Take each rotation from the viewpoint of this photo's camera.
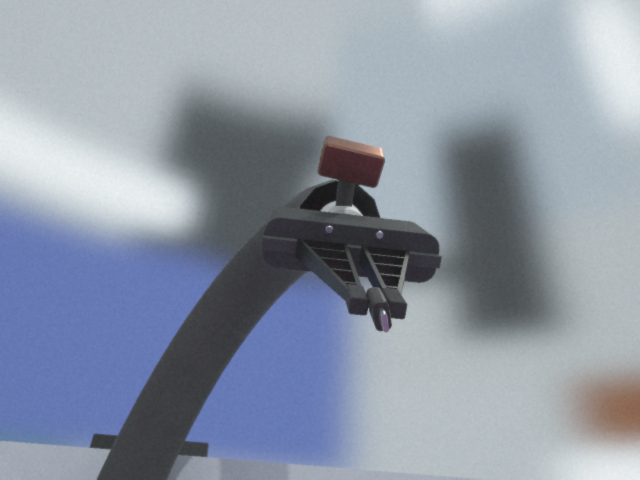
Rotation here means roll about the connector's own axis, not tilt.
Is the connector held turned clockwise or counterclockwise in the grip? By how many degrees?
17° counterclockwise
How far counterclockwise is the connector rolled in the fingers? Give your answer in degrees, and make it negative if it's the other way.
17
